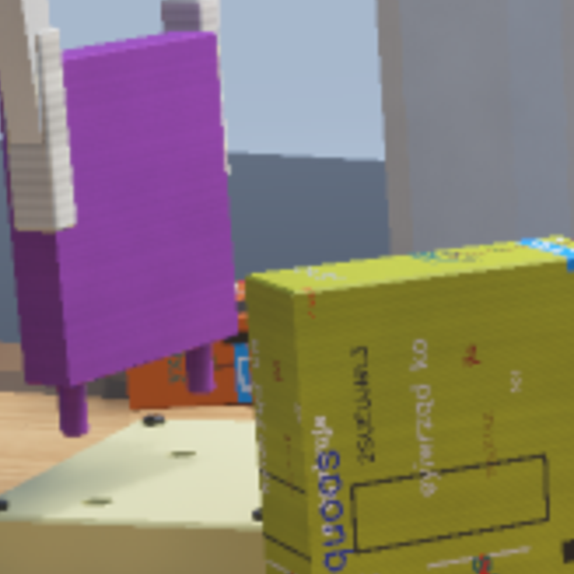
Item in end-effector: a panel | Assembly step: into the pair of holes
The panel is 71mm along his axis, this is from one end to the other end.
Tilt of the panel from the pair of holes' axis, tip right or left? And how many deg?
0.0°
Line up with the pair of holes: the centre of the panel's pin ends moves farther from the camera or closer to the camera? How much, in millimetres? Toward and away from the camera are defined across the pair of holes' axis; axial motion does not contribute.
Unclear from this view: probably between 1 mm closer and 12 mm farther. I'd look again from closer, or from another side.
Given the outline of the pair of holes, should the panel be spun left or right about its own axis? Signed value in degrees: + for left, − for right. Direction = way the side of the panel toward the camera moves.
-13.2
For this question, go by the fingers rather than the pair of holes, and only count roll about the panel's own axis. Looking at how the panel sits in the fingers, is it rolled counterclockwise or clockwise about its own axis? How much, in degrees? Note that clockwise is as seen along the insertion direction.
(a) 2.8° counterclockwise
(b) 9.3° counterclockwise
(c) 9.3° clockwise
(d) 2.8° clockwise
c
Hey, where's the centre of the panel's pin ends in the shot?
x=140, y=412
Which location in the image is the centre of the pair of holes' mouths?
x=140, y=477
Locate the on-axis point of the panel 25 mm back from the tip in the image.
x=129, y=285
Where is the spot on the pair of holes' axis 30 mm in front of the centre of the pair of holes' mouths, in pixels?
x=127, y=328
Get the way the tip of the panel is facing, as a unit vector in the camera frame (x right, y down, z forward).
[0.03, 0.96, 0.28]
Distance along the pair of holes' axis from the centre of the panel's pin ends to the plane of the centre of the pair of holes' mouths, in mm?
15 mm
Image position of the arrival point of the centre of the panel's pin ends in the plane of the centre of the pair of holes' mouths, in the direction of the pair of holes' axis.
x=146, y=487
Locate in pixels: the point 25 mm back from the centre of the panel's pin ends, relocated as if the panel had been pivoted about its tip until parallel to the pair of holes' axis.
x=129, y=285
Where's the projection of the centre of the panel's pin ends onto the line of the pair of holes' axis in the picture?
x=134, y=404
